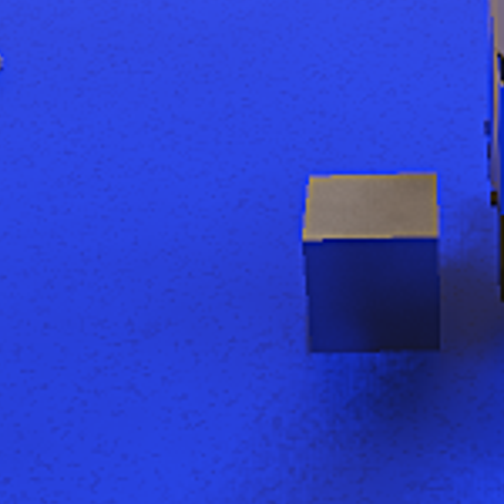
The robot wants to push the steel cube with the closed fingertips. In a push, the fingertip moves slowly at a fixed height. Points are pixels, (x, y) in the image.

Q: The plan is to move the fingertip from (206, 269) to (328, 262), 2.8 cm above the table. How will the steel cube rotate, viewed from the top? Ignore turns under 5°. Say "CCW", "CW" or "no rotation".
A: CCW
